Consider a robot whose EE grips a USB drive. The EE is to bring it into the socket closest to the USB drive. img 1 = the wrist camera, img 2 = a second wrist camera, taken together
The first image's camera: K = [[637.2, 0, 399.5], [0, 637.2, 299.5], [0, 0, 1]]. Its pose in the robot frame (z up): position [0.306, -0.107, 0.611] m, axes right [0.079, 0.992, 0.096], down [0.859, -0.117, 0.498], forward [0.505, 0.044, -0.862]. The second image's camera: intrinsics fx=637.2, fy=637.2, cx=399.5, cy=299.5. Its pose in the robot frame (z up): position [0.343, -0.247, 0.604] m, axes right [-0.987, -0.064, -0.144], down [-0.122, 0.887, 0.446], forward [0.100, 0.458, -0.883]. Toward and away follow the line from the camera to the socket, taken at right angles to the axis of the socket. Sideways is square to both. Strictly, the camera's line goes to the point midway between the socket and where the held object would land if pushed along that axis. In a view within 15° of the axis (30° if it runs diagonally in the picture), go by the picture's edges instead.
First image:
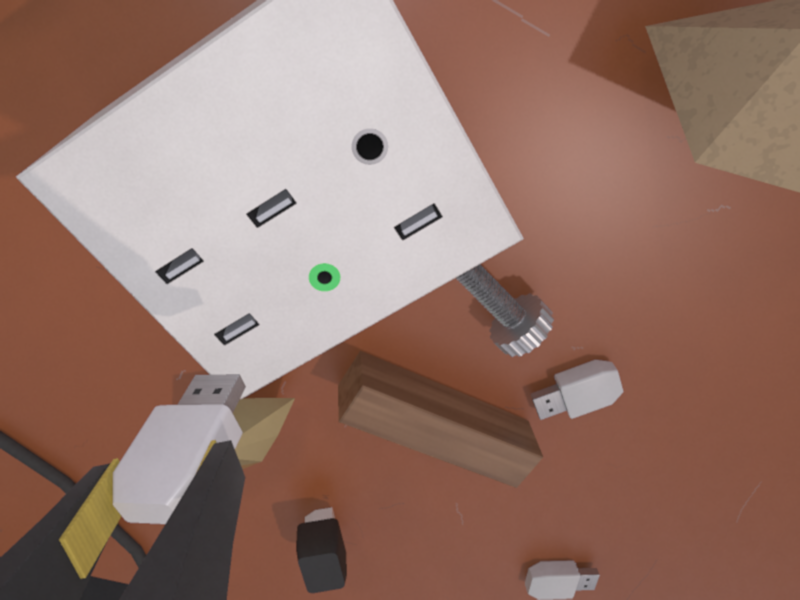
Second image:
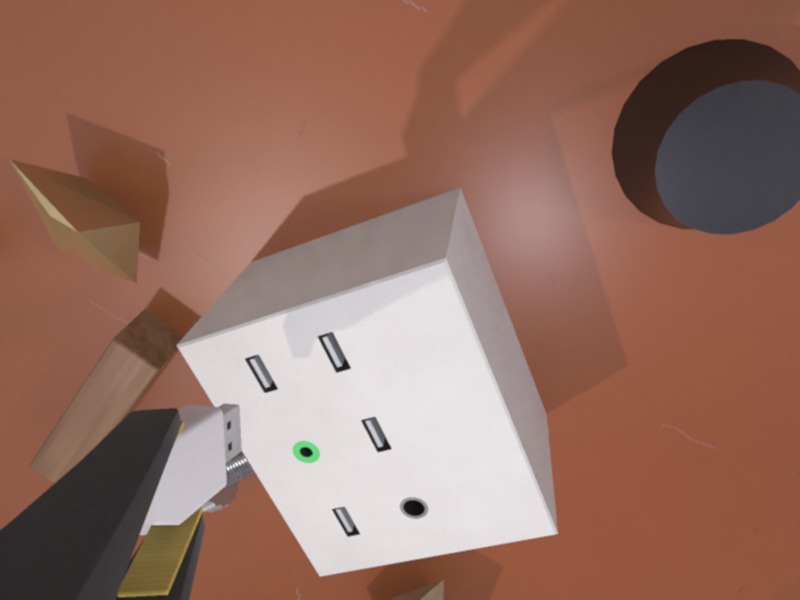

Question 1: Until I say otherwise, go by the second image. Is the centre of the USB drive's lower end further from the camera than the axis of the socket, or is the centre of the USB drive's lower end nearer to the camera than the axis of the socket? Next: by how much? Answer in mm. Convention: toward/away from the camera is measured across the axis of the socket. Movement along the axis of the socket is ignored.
1.0 mm nearer
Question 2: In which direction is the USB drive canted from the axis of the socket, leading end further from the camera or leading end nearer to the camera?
Further
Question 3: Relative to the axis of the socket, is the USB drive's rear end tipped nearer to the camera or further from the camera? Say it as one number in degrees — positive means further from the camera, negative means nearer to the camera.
-12
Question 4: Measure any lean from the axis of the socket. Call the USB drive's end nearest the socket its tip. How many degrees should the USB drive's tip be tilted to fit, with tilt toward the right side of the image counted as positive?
-14°
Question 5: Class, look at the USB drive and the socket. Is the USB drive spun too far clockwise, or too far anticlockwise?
clockwise
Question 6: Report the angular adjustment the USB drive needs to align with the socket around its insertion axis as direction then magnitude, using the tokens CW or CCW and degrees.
CCW 19
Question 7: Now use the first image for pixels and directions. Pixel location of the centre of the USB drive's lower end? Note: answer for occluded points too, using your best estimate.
[220, 380]
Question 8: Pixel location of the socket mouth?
[236, 329]
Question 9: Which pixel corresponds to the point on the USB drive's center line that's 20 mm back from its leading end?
[183, 447]
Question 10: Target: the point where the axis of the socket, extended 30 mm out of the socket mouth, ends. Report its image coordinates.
[220, 399]
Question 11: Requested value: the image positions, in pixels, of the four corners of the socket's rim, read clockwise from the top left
[213, 334], [249, 312], [260, 324], [224, 346]
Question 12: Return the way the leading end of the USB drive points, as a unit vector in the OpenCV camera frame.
[0.18, -0.62, 0.76]
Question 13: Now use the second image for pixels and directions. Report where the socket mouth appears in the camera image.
[261, 374]
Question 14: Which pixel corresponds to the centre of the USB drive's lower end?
[232, 427]
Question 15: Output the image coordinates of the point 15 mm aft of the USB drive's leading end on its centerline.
[199, 450]
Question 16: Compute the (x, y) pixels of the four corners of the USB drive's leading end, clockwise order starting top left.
[223, 402], [240, 404], [242, 451], [225, 449]
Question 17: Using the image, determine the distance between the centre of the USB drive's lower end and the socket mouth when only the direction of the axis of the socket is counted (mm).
24.2
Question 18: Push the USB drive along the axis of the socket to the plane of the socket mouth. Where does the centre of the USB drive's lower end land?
[265, 373]
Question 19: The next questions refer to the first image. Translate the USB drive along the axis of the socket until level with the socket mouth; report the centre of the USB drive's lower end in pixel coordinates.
[233, 326]
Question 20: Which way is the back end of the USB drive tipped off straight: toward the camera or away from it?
The back end is tipped away from the camera.
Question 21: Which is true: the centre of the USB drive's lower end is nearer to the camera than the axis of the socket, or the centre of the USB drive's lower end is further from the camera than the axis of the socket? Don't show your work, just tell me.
Nearer
